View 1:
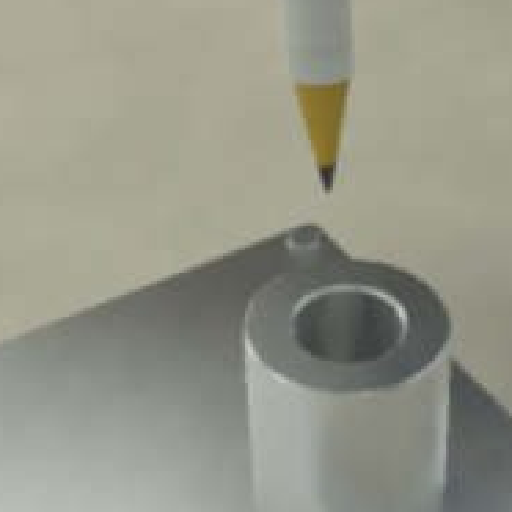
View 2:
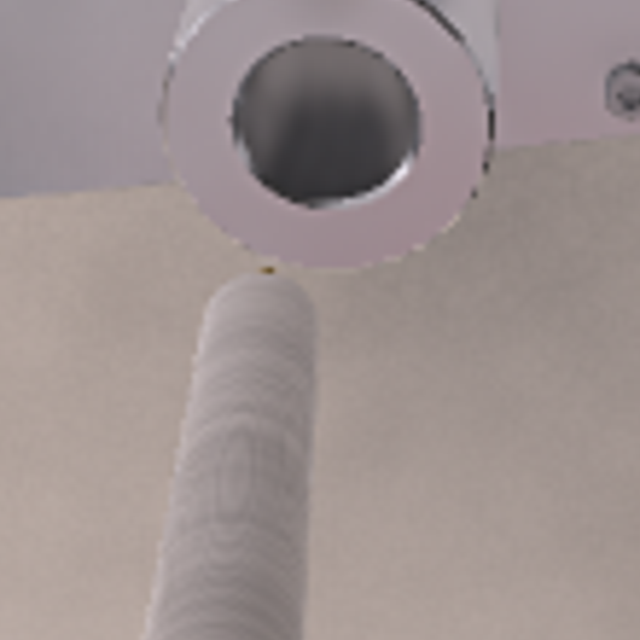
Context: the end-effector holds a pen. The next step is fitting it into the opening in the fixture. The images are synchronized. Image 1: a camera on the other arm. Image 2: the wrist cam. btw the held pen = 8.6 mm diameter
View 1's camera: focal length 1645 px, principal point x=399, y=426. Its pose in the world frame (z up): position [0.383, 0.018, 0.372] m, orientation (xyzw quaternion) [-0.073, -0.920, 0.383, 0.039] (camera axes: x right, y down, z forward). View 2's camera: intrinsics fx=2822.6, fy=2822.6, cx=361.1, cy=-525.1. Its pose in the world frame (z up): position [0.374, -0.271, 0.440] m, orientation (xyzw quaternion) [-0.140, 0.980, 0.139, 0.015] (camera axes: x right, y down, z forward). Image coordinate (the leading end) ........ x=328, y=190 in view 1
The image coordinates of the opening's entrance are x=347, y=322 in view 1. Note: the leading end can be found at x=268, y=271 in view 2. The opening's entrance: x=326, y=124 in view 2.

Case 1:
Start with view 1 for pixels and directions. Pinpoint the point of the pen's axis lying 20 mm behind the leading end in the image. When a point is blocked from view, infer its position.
x=318, y=35
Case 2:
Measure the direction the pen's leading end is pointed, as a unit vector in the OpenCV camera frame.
[0.04, 0.87, 0.48]
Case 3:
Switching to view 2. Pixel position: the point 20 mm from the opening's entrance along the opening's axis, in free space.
x=305, y=248
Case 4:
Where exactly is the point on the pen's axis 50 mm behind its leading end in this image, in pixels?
x=240, y=506
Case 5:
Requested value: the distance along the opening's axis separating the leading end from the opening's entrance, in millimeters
23.4 mm
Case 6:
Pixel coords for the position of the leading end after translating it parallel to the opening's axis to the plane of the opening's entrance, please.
x=295, y=125
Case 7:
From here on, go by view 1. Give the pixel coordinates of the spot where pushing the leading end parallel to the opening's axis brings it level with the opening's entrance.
x=330, y=328
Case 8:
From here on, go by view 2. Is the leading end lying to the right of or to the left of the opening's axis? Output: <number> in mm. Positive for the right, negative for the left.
-2.6
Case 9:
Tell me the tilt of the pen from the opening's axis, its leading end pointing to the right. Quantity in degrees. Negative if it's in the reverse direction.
-1
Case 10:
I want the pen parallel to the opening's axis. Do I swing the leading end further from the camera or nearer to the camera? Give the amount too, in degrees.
Nearer, 16 degrees
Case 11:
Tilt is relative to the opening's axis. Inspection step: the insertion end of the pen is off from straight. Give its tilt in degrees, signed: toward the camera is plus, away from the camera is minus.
-16°
